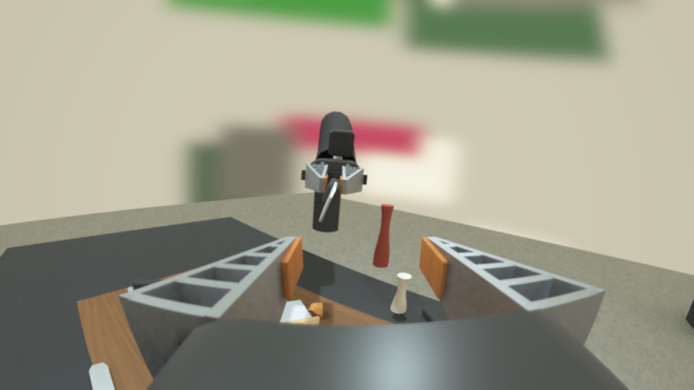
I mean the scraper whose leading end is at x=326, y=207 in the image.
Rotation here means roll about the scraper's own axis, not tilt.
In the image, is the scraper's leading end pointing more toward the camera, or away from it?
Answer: Toward
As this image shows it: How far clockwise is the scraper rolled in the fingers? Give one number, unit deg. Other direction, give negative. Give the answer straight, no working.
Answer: 20
